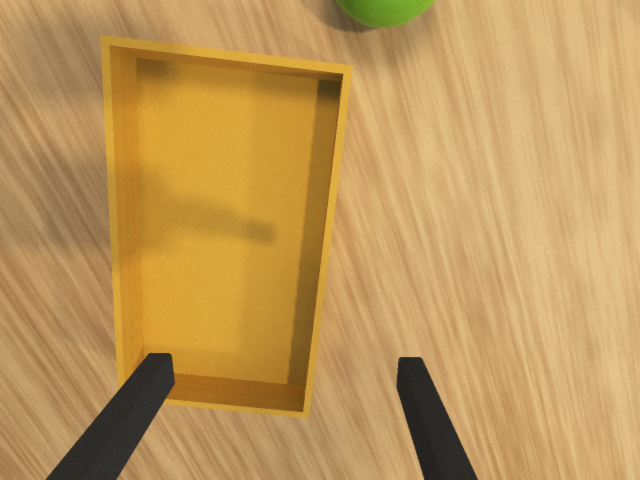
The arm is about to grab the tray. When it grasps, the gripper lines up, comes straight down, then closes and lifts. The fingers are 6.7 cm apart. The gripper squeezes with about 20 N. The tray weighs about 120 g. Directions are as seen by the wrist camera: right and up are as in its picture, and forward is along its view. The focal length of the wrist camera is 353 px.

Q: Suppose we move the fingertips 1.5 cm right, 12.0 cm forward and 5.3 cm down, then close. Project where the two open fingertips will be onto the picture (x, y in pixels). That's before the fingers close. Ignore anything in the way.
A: [275, 382] and [379, 383]

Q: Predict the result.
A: It's held firmly, and lifts cleanly.

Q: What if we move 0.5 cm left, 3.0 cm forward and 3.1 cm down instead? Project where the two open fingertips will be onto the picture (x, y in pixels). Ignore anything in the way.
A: [195, 418] and [367, 421]

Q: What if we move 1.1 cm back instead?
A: [158, 381] and [405, 385]
